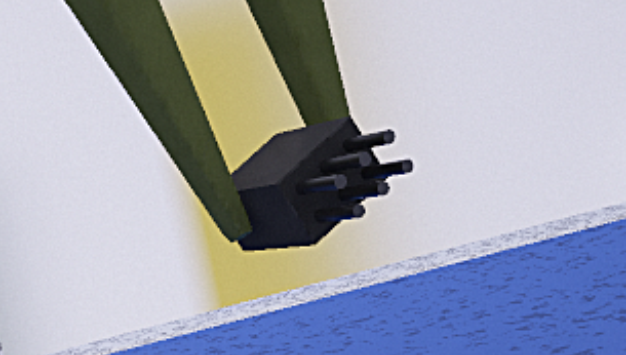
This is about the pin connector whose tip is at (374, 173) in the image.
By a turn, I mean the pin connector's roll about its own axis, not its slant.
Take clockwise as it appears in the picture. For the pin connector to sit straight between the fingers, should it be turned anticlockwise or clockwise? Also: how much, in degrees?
19° clockwise

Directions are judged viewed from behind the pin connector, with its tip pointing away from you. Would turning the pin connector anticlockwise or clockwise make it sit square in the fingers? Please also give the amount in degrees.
19° anticlockwise

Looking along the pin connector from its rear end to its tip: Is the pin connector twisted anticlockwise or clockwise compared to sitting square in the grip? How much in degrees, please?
19° clockwise

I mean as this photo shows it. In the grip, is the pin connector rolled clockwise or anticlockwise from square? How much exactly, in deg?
19° anticlockwise
